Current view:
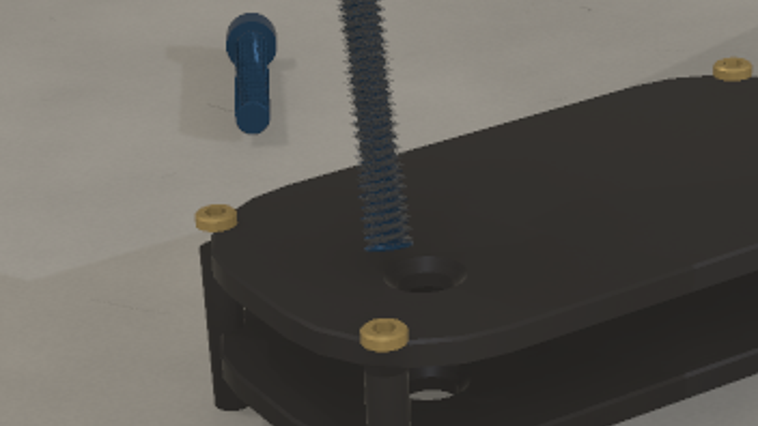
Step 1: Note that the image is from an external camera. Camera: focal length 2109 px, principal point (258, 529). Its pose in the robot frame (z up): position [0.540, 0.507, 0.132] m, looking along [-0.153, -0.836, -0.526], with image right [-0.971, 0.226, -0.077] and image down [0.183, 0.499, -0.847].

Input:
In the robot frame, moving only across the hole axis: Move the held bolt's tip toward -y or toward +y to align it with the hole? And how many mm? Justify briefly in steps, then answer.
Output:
Move to the right ≈ 4.1 mm, along [-0.96, 0.27, 0.00]
Move further from the camera ≈ -2.6 mm, along [-0.27, -0.96, 0.00]
y: 4.1 × 0.27 + -2.6 × -0.96 = 3.6 mm
Answer: +y, 3.6 mm

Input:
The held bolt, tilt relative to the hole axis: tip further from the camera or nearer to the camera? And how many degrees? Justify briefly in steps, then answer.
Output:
If it were straight, the held bolt would be seen about 66° from end-on
It's seen about 86° from end-on
Its tail end leans 86 - 66 = 20° further from the camera, so its tip points nearer to the camera
Answer: nearer, 20°

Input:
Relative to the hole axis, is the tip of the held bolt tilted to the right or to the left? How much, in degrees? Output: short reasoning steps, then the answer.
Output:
Tip at (389, 248)
20 mm back along its center line: (368, 77)
If it were straight, that would be at (381, 86)
The difference has a component of 12.7 px to the left
At about 8.76 px/mm, that's 12.7 / 8.76 = 1.4 mm
Its tail end leans asin(1.4 / 20) = 4° that way, so its tip points to the right
Answer: right, 4°

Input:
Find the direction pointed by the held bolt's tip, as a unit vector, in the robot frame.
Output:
[0.02, 0.35, -0.94]

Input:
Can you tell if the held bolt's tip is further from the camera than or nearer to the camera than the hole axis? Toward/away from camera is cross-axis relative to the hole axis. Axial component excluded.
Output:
further

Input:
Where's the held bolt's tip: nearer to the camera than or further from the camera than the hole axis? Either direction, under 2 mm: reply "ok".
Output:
further

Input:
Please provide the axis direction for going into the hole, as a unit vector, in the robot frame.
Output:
[0.00, 0.00, -1.00]

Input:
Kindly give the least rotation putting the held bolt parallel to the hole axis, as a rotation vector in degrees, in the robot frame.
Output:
[-20, 1, 0]

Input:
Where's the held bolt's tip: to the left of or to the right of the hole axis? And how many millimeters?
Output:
left, 4.1 mm

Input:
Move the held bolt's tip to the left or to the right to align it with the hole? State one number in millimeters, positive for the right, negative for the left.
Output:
+4.1
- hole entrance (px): (425, 274)
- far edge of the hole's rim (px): (424, 261)
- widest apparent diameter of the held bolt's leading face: 49 px
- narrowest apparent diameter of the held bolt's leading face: 4 px
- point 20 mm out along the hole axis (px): (418, 112)
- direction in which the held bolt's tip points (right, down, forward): [0.13, 0.97, 0.20]
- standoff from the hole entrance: 2.3 mm
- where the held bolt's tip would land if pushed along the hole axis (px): (390, 266)
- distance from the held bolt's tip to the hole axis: 4.8 mm
